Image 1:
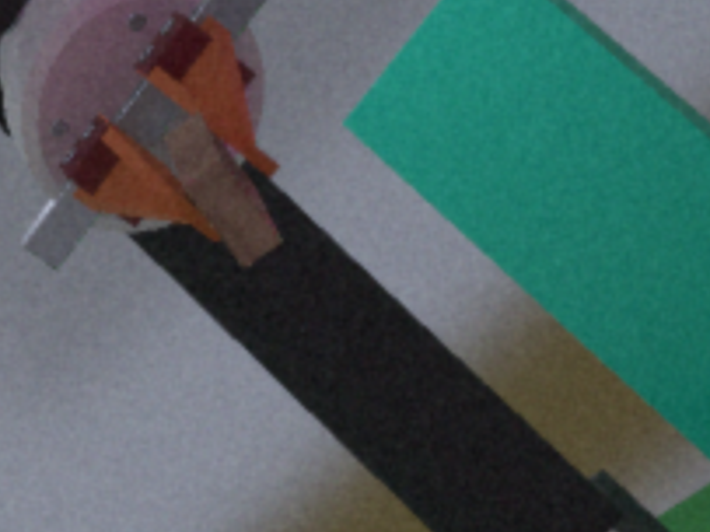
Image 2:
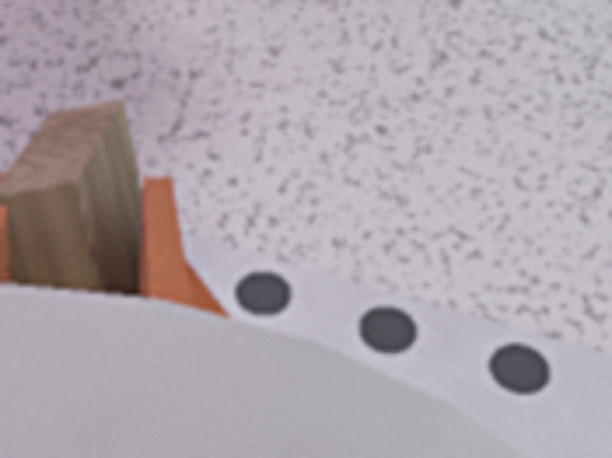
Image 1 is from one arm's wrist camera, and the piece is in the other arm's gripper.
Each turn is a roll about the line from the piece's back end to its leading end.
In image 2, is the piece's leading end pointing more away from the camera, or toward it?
away
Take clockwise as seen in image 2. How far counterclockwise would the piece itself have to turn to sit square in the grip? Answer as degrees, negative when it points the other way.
-13
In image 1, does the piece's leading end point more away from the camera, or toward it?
toward
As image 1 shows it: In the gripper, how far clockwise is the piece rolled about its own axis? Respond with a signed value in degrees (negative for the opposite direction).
+13
